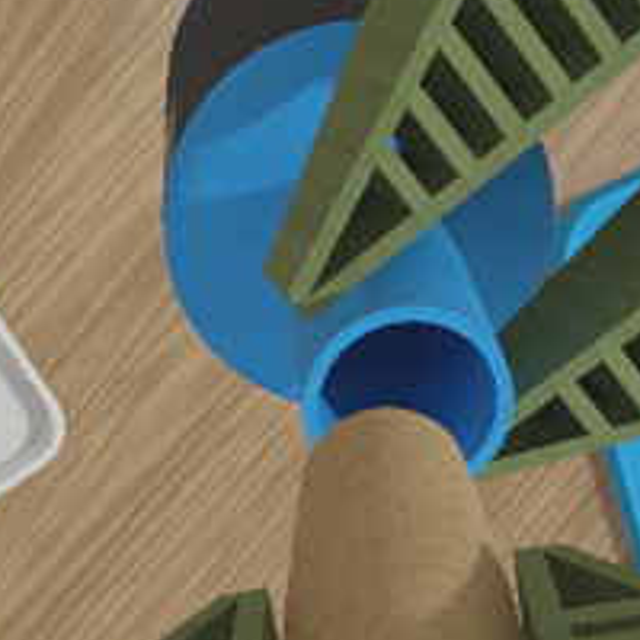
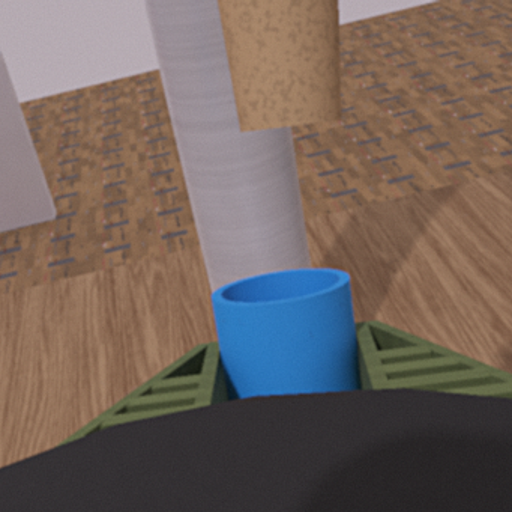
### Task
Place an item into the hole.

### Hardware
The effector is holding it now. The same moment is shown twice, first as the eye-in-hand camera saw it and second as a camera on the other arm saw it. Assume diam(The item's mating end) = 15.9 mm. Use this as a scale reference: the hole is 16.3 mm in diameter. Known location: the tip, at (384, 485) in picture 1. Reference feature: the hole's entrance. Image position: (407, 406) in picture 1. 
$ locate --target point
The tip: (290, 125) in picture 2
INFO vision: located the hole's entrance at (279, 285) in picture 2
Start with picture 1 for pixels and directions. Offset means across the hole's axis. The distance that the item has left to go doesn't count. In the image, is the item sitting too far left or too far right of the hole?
Left

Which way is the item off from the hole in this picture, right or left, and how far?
Left, 4 mm

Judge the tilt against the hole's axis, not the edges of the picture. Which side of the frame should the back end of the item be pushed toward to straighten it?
Right

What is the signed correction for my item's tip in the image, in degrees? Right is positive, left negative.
-3°

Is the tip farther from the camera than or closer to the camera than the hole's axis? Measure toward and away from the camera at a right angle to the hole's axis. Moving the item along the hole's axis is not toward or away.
Closer

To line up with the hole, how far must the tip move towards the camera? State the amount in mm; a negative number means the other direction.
-3
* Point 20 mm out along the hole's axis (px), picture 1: (434, 505)
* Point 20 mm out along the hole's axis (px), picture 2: (258, 135)
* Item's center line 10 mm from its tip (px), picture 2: (282, 45)
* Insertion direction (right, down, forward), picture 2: [0.15, 0.94, 0.30]
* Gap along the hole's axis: 21 mm
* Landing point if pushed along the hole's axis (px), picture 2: (310, 278)
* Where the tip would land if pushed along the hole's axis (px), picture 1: (361, 385)

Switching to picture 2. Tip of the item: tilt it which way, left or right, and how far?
2° to the right

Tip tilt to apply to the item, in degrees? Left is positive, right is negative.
-2°
